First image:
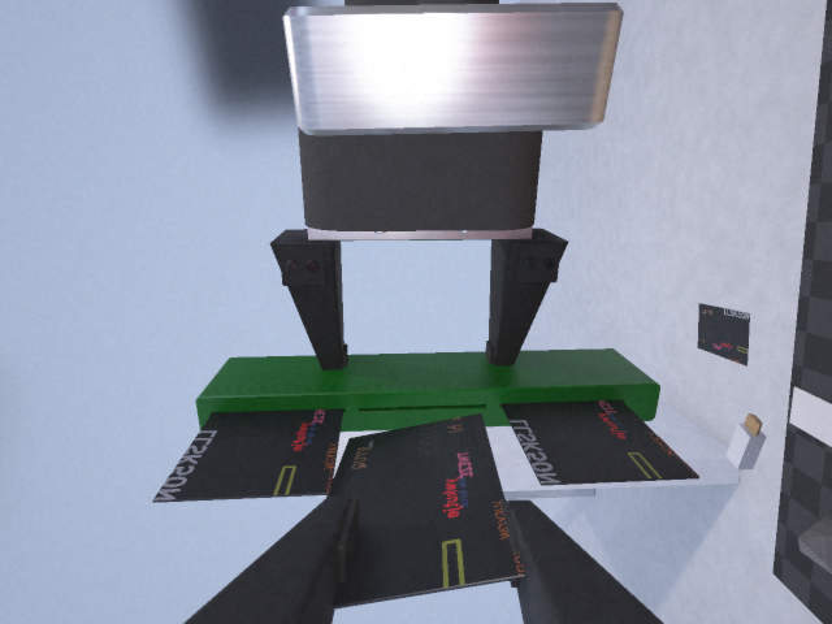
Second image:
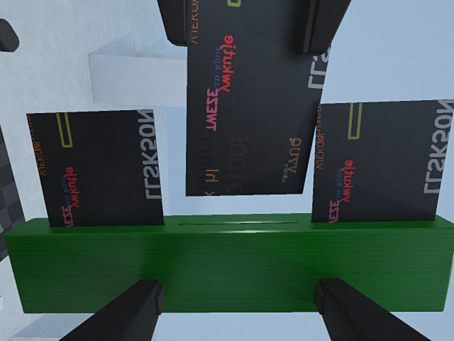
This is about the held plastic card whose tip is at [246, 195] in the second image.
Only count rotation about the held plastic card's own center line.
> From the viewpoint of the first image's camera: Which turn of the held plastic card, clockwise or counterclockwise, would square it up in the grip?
Clockwise

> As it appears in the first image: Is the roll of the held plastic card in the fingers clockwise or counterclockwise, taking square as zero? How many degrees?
12° counterclockwise
